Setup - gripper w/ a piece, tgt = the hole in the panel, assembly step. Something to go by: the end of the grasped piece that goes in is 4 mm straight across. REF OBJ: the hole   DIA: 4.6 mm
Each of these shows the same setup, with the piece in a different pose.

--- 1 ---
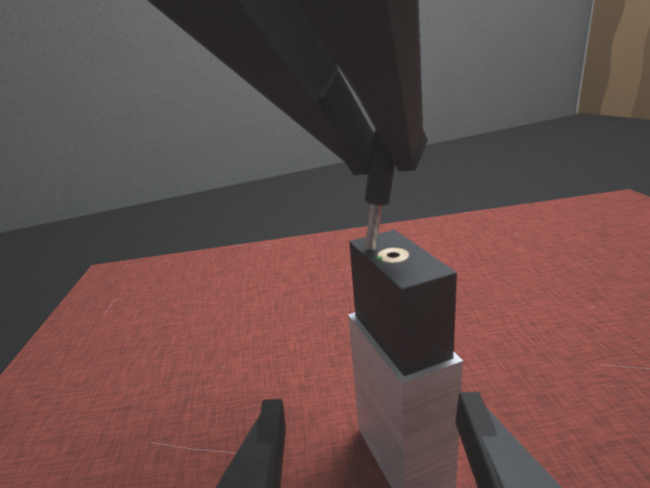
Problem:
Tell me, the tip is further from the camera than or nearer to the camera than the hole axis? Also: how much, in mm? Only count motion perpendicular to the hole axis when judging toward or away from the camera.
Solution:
Further, 4.8 mm
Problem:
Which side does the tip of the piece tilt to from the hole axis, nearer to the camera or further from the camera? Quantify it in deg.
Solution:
Further, 2.4°
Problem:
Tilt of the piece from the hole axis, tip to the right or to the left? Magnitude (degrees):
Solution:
Left, 9.9°
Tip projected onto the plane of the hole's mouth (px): (370, 249)
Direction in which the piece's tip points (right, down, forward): [-0.07, 0.88, 0.48]

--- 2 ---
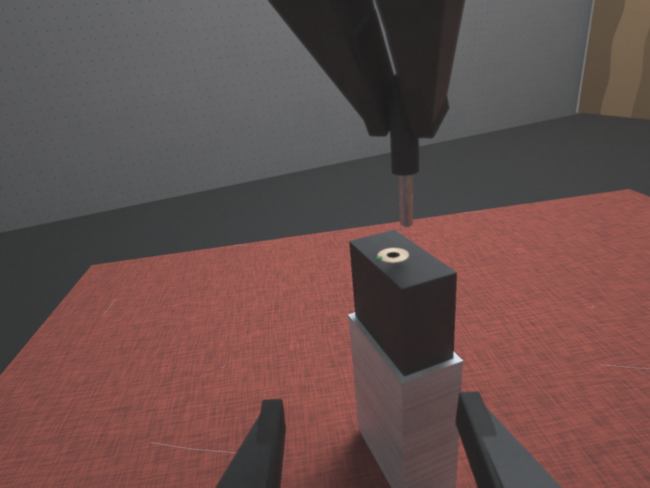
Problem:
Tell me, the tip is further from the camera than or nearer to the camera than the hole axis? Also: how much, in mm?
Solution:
Nearer, 2.2 mm
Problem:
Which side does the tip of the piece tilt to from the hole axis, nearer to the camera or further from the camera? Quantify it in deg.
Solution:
Further, 3.1°
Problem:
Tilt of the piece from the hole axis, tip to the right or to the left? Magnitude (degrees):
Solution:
Right, 0.4°
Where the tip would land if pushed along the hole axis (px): (407, 257)
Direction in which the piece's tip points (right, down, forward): [0.11, 0.88, 0.47]

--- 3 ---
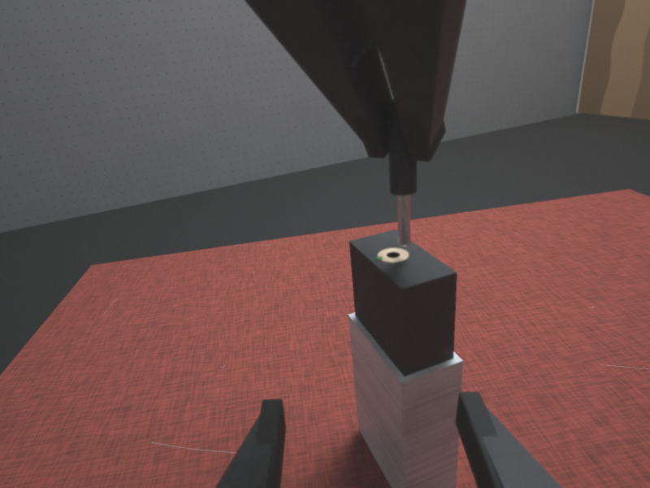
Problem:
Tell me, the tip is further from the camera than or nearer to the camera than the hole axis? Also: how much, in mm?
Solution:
Nearer, 2.5 mm
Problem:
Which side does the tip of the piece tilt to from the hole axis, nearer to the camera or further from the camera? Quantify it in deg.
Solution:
0.0°
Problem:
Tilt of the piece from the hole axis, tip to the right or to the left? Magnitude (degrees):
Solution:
0.0°
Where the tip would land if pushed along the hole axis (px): (404, 258)
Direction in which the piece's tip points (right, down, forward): [0.10, 0.90, 0.42]

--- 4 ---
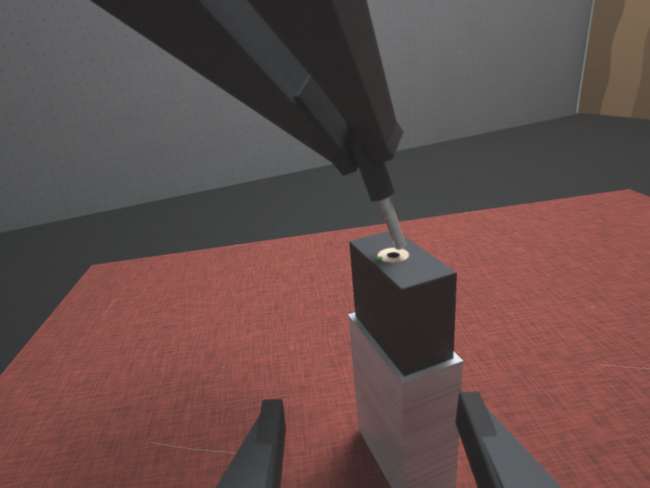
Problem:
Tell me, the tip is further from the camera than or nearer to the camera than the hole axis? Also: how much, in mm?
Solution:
Nearer, 1.8 mm
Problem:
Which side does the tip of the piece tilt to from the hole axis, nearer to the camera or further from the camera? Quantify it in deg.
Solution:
Nearer, 10.4°
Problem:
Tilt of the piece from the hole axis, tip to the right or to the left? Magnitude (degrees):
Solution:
Right, 17.4°
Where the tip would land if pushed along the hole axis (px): (401, 257)
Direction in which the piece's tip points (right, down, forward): [0.36, 0.91, 0.19]

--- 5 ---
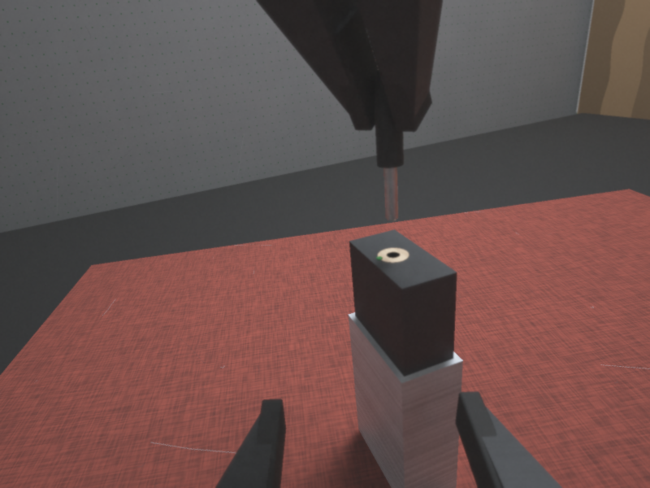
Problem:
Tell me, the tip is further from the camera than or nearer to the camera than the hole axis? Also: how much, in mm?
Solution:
0.0 mm
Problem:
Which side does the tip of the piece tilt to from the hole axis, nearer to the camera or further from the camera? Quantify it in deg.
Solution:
0.0°
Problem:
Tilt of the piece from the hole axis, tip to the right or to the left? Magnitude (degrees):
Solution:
0.0°
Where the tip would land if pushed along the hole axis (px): (393, 255)
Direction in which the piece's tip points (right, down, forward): [0.10, 0.90, 0.42]
